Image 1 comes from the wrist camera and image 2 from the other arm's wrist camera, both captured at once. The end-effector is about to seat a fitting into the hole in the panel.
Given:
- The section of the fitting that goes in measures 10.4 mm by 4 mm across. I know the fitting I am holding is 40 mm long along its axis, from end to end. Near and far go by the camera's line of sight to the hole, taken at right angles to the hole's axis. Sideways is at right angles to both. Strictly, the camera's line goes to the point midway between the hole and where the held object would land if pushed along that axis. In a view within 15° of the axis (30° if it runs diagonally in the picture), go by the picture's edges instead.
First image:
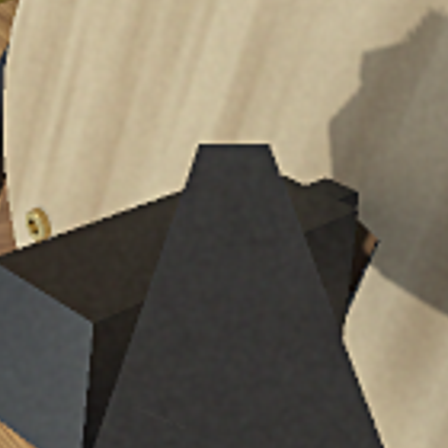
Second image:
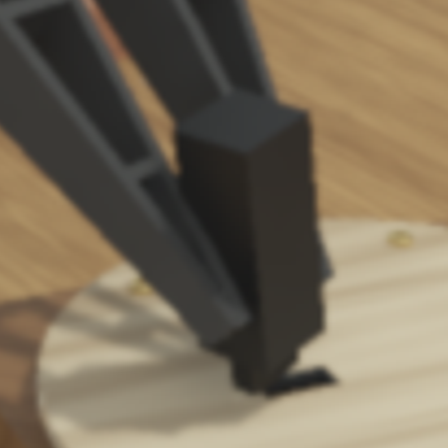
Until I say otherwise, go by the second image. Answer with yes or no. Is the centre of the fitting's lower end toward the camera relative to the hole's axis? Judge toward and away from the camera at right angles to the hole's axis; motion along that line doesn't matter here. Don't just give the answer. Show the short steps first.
The second image: leading end at (266, 376), hole at (296, 381)
The first image: leading end at (338, 231), hole at (341, 260)
Let g be the gap along the axis, d the offset away from the second image's camera, and s the offset to the right in the second image
s ≈ -4.4 mm
In the second image it looks 0.4 mm out along the axis: 0.87 g + 0.5 d = 0.4
In the first image it looks -2.6 mm across the axis (down is positive): 0.99 d - 0.13 s = -2.6
Solving: g = 2.3 mm, d = -3.2 mm
Answer: yes
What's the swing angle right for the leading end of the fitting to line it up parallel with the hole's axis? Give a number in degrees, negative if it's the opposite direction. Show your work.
Leading end at (266, 376)
30 mm back along its center line: (247, 190)
If it were straight, that would be at (282, 181)
The difference has a component of 33.6 px left
At about 7.48 px/mm, that's 33.6 / 7.48 = 4.5 mm
Its back end leans asin(4.5 / 30) = 9° that way, so its leading end points right
Answer: -9
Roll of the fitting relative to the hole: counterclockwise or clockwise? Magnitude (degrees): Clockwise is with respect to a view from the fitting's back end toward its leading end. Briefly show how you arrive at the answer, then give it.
Across its leading end, its midline runs from (256, 372) to (276, 380)
Matched to the hole, that would run from (260, 370) to (272, 382)
So it's rolled about 22° counterclockwise
Answer: counterclockwise, 22°
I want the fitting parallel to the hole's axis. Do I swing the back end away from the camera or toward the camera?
away
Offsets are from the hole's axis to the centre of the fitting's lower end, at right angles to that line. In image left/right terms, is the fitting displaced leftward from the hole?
Yes
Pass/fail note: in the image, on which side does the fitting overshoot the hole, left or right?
Left
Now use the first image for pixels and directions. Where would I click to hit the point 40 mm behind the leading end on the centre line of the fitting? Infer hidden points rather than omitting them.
(34, 365)
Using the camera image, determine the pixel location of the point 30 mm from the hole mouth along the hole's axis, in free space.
(118, 395)
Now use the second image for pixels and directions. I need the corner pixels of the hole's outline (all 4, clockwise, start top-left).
(255, 381), (321, 366), (337, 382), (270, 396)
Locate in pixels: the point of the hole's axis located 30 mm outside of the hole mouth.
(314, 190)
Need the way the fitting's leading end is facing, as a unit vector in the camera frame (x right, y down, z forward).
[0.11, 0.75, 0.65]
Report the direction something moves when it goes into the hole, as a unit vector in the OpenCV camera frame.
[-0.05, 0.80, 0.60]
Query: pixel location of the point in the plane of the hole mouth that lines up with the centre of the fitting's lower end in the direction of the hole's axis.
(265, 390)
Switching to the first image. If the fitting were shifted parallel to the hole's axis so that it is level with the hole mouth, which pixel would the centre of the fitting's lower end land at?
(353, 222)
